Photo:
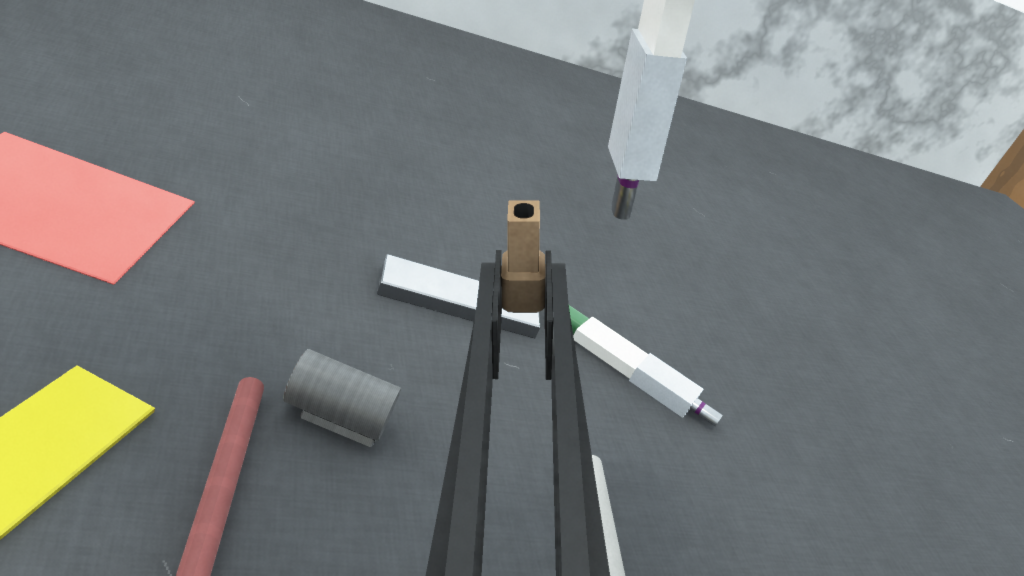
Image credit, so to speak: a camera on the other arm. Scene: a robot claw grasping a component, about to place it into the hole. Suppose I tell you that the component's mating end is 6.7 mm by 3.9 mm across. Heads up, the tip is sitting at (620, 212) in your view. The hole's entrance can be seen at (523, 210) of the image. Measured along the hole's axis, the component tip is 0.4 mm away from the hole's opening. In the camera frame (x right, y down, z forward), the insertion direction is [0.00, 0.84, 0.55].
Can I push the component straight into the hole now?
Not yet. Swing the component's rear end 7 degrees to the left, pivoting on its tip. Roll it 5 degrees clockwise, as seen from its rear end. Move the component 21.3 mm to the left. Then push it straight in.
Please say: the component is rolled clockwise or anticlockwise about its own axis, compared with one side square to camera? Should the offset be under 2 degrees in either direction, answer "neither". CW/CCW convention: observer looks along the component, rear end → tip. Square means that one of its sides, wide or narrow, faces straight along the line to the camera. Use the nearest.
anticlockwise
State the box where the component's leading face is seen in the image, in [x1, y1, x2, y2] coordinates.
[610, 204, 630, 220]
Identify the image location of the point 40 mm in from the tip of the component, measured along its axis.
(661, 32)
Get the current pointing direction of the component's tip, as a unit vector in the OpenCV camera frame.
[-0.12, 0.82, 0.56]
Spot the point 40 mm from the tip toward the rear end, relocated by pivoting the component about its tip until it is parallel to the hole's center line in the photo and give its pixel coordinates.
(634, 29)
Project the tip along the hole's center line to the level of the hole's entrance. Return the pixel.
(620, 213)
